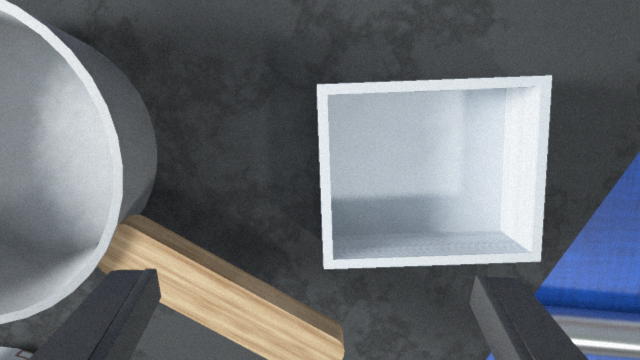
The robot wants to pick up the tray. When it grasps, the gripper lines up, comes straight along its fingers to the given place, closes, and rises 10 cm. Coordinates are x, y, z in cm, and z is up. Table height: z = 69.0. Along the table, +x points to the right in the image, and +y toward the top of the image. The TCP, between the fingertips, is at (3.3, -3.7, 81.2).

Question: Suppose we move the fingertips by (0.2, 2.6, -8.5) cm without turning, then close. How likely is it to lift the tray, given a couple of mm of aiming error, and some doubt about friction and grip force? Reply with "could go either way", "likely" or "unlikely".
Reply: could go either way

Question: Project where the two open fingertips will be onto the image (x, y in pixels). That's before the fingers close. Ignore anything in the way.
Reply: (239, 128) and (404, 131)

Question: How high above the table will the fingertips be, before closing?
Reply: 3.7 cm

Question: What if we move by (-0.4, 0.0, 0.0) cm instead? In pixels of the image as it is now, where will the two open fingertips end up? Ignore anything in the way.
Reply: (139, 282) and (451, 288)

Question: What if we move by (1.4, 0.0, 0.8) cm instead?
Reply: (218, 299) and (560, 306)
